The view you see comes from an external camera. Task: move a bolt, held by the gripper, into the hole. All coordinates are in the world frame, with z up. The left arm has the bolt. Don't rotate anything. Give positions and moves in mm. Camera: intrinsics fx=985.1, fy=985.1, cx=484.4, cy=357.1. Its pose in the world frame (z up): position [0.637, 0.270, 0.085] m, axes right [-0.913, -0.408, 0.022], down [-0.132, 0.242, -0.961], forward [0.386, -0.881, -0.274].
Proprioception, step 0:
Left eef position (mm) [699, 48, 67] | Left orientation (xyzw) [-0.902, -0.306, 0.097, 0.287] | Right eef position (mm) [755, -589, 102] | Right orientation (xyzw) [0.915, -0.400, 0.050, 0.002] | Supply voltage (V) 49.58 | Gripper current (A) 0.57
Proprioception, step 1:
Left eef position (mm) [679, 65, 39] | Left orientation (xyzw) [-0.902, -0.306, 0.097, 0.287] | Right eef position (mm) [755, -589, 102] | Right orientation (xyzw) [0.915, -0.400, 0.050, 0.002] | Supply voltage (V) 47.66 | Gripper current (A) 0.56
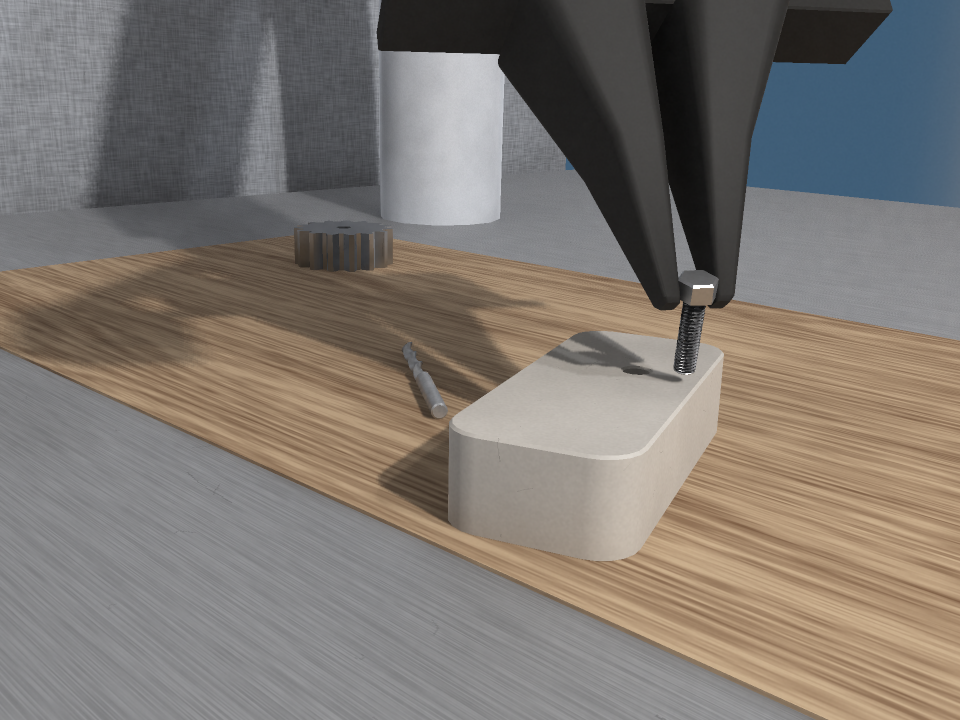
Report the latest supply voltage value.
47.66 V
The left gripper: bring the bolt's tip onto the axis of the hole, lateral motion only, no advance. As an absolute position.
[691, 61, 39]
